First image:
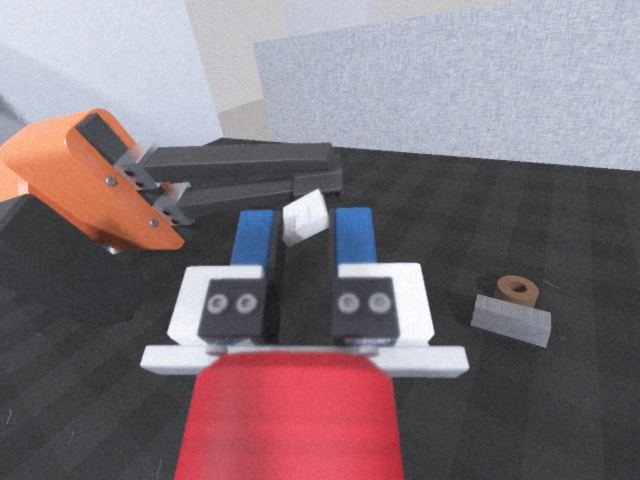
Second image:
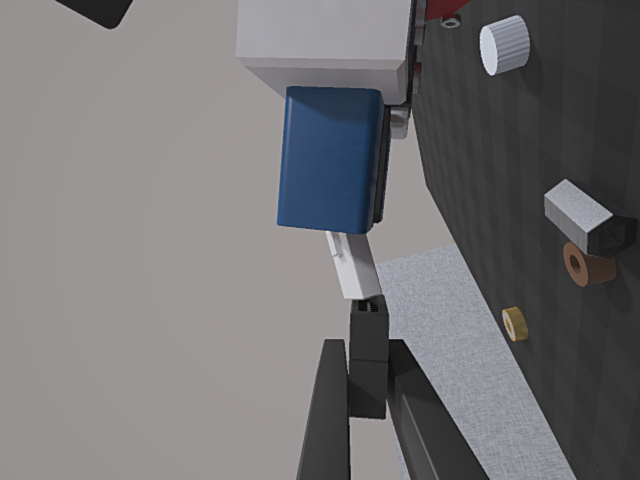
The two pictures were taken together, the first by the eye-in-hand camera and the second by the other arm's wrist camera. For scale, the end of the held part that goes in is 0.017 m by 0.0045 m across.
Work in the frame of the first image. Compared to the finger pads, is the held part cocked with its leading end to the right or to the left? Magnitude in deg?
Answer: 8° left
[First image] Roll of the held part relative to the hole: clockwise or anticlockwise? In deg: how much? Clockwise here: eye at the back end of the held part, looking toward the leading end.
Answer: 17° anticlockwise
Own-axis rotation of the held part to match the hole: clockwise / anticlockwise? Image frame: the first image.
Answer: clockwise
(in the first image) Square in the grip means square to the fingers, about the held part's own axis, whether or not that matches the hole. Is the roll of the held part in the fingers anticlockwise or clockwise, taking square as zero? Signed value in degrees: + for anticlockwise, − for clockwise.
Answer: 25
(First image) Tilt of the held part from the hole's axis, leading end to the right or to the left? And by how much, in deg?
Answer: 5° left
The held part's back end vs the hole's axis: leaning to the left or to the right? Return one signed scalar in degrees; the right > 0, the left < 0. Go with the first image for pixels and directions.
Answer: 5
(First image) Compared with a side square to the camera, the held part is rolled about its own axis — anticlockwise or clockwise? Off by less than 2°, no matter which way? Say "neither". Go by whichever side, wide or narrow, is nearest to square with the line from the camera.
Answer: anticlockwise
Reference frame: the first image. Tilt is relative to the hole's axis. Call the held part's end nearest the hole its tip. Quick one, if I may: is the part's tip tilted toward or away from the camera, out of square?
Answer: Away
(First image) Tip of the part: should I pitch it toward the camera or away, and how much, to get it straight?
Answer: Toward, 18°
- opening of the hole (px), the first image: (319, 198)
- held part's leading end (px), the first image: (303, 202)
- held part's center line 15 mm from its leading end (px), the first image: (305, 219)
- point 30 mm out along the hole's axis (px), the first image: (320, 255)
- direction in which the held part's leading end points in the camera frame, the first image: [-0.09, -0.53, 0.84]
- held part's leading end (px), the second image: (362, 297)
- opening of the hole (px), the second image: (369, 302)
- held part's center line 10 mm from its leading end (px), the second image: (350, 254)
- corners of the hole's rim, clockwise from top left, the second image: (358, 294), (378, 295), (381, 312), (358, 311)
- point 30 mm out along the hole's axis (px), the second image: (373, 177)
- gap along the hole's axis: 2.7 mm
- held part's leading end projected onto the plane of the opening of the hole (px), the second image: (361, 309)
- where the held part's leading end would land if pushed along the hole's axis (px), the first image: (303, 197)
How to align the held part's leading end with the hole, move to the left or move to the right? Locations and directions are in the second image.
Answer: right
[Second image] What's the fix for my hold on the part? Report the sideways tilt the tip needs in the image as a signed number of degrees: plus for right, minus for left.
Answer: -17°
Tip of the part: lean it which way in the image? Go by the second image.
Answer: Left
